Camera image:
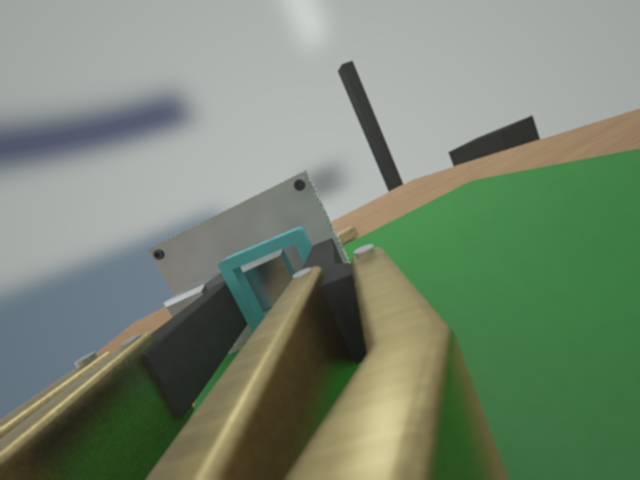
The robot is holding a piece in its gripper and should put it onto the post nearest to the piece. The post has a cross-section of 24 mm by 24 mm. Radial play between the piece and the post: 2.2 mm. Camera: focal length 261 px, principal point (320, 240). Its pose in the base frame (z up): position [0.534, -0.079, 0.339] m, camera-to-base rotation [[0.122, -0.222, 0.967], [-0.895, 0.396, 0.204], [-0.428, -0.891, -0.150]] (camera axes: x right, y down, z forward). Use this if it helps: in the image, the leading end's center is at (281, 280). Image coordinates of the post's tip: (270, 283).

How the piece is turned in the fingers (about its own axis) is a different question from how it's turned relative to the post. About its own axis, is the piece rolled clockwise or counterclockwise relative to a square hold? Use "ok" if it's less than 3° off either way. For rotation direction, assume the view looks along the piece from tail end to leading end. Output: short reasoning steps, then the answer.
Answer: Across its leading end, its midline runs from (262, 241) to (298, 317)
Square in the fingers, that would run from (262, 241) to (298, 317)
So it's rolled about 0°
So: ok

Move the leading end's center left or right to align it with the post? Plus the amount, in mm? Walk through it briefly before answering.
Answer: Leading end at (281, 280), post at (270, 283)
Gap along the axis ≈ 1.0 mm
Pushed straight on, it lands at (281, 279)
Its miss has a component of 11.4 px right
Scale that way ≈ 2.19 px/mm
Offset = 11.4 / 2.19 = 5.2 mm
So: Left, 5.2 mm

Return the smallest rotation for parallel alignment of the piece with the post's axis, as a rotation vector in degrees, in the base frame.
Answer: [0, 1, -2]

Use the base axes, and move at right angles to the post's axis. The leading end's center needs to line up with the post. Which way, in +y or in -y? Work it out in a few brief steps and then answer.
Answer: Move right ≈ -5.2 mm, along [0.04, -0.90, -0.43]
Move down in the image ≈ 1.9 mm, along [-0.02, 0.43, -0.90]
y: -5.2 × -0.9 + 1.9 × 0.43 = 5.5 mm
So: +y

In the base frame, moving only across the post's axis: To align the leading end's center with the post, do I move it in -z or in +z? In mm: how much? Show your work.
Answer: Move right ≈ -5.2 mm, along [0.04, -0.90, -0.43]
Move down in the image ≈ 1.9 mm, along [-0.02, 0.43, -0.90]
z: -5.2 × -0.43 + 1.9 × -0.9 = 0.5 mm
So: +z, 0.5 mm

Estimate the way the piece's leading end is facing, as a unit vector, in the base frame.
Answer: [1.00, 0.08, 0.02]

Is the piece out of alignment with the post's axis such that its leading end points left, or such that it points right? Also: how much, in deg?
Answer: Left, 2°

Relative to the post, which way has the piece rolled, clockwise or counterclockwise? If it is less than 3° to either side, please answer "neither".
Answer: neither

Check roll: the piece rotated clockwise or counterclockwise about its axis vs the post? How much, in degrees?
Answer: Clockwise, 2°

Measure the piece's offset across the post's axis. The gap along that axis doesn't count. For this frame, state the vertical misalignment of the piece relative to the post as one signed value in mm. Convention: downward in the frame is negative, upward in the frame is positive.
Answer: +1.9 mm

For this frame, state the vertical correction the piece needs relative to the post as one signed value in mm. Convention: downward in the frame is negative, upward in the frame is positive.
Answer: -1.9 mm
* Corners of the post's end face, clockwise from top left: (241, 272), (280, 255), (300, 294), (261, 310)
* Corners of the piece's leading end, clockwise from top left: (224, 258), (303, 224), (337, 302), (261, 331)
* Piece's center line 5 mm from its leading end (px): (279, 284)
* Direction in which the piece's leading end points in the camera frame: [0.04, -0.20, 0.98]
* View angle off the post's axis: 26°
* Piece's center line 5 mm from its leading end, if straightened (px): (278, 284)
